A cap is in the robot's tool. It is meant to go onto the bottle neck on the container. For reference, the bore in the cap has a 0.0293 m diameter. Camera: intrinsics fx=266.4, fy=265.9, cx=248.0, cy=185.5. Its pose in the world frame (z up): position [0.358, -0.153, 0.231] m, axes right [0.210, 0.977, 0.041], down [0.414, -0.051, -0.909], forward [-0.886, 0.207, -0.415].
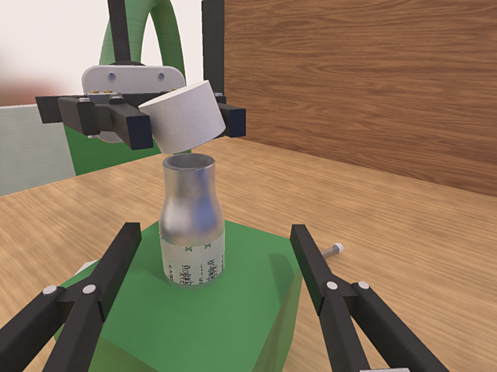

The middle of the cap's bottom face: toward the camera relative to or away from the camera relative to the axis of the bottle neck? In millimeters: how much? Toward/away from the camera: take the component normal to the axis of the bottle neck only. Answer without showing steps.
toward, 14.1 mm
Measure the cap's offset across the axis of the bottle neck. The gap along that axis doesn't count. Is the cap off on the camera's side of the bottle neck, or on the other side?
the camera's side
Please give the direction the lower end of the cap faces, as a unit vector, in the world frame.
[0.02, 0.35, -0.94]
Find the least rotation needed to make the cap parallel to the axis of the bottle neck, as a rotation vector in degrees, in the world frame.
[-21, 1, 0]
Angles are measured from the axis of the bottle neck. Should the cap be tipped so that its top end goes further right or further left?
right
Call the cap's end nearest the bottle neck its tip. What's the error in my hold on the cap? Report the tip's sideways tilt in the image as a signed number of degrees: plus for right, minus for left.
21°
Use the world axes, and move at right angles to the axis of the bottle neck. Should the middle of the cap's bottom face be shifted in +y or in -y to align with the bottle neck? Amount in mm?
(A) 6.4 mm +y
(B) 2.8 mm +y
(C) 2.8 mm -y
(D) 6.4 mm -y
C
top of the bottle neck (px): (189, 160)
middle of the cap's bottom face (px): (193, 138)
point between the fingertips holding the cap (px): (193, 127)
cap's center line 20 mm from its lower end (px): (175, 96)
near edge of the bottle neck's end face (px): (189, 169)
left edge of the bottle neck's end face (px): (163, 161)
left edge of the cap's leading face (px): (161, 151)
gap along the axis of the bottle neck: 15.7 mm
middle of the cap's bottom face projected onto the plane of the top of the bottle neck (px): (195, 169)
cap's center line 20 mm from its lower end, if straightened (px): (191, 93)
